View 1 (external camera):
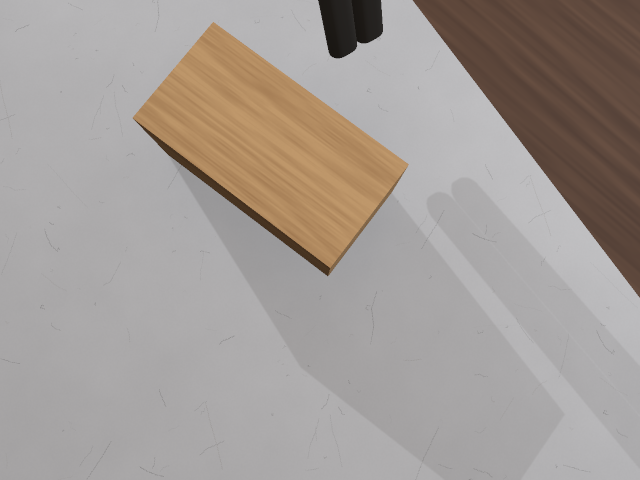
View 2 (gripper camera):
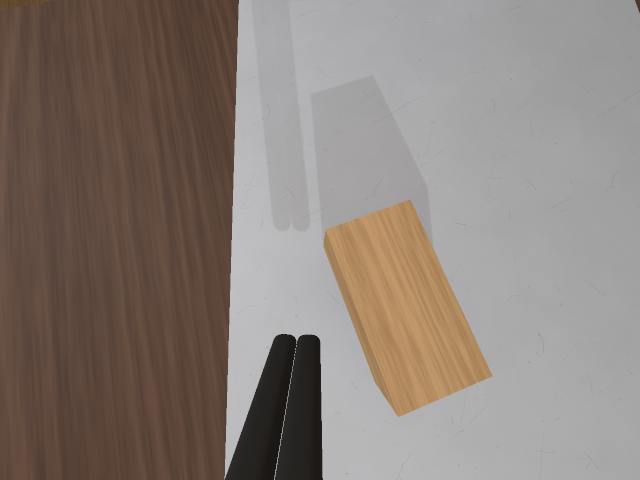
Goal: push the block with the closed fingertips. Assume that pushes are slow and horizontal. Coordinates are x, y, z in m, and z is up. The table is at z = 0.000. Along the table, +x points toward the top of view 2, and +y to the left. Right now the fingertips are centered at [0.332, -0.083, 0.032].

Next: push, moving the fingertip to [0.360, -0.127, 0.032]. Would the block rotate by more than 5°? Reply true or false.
true

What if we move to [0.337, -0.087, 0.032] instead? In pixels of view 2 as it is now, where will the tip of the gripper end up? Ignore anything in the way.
[305, 330]

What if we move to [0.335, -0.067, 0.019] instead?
[272, 331]

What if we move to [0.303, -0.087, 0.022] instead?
[304, 391]
